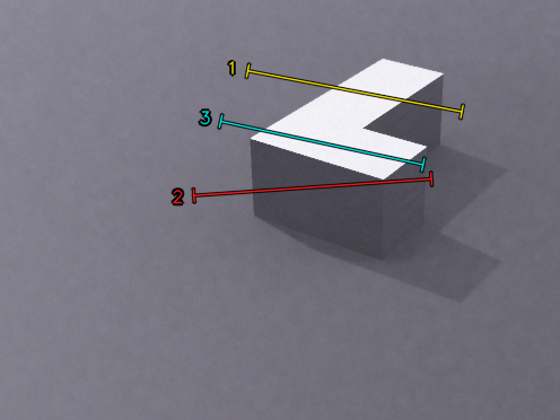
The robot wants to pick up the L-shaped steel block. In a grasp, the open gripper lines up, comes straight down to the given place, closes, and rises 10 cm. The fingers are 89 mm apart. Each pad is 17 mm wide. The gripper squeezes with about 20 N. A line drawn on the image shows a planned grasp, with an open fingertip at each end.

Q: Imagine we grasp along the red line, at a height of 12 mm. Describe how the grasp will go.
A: It's held firmly, and lifts cleanly.
